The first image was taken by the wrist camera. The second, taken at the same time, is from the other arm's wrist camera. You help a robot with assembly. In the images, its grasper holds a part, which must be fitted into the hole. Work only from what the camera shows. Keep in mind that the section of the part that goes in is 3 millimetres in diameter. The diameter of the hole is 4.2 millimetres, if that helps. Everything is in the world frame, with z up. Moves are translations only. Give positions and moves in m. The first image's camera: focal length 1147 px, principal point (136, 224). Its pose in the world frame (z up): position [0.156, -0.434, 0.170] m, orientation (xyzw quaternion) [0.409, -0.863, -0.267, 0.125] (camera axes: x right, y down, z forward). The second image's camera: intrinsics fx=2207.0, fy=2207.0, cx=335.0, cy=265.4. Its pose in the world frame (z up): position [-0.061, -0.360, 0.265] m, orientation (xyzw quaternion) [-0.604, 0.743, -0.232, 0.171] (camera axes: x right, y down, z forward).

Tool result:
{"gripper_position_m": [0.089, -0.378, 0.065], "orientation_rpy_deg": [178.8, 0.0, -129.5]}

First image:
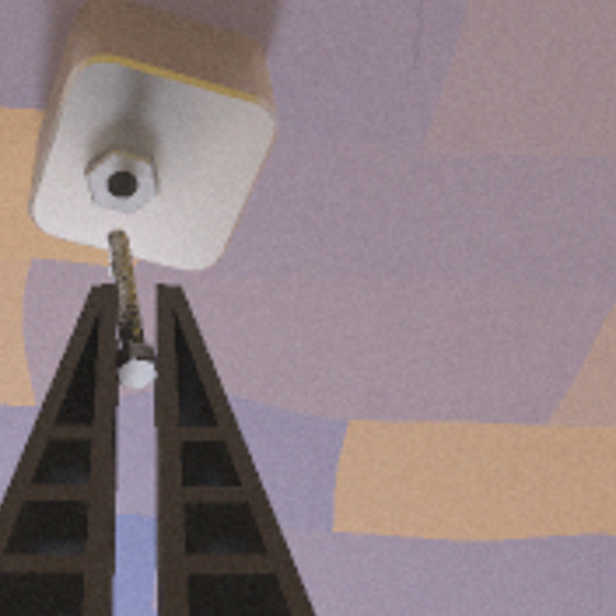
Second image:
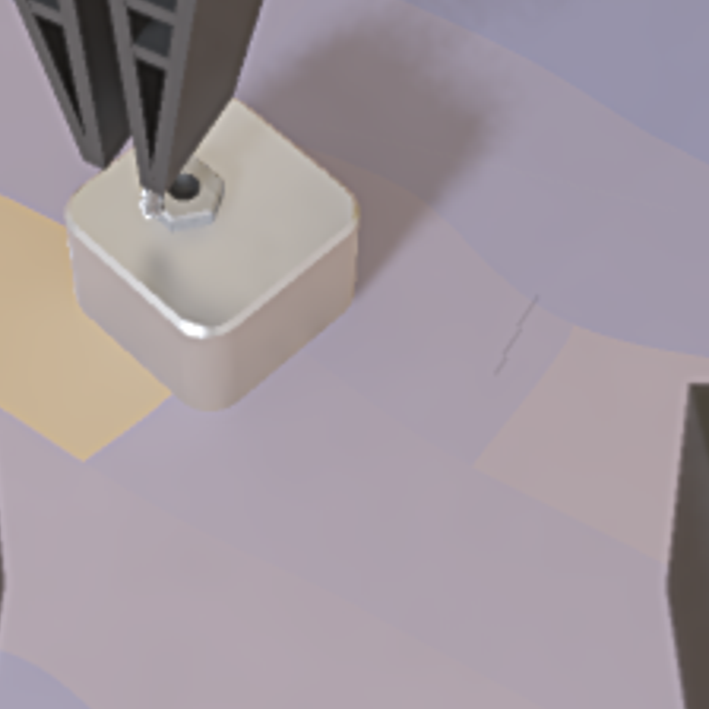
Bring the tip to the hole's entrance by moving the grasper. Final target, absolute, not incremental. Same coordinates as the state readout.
[0.094, -0.383, 0.062]
